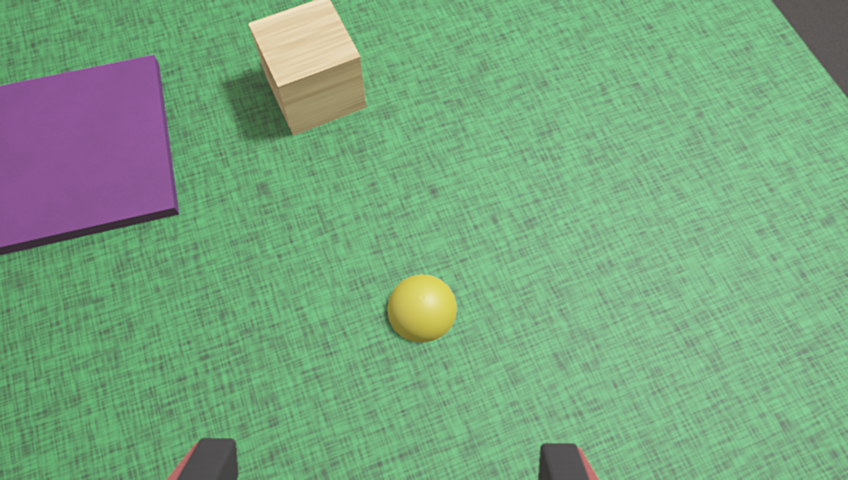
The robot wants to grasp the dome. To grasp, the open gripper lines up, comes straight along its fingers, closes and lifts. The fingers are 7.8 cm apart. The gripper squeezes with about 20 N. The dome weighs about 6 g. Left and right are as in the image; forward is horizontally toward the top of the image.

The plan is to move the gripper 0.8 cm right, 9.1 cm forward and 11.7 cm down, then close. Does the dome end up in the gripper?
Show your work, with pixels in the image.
Open fingertips: [337, 287] and [503, 290]
Their height above the table: 1.7 cm
Way in: clear.
The fingers overlap it by 0.4 cm from their tips.
They meet a corner or a slope.
That's too steep for friction to hold.
Answer: No

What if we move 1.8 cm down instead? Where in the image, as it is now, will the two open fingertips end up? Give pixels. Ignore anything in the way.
[253, 466] and [528, 470]

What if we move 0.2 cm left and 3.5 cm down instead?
[259, 472] and [513, 476]

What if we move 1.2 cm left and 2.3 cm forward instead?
[204, 370] and [490, 374]
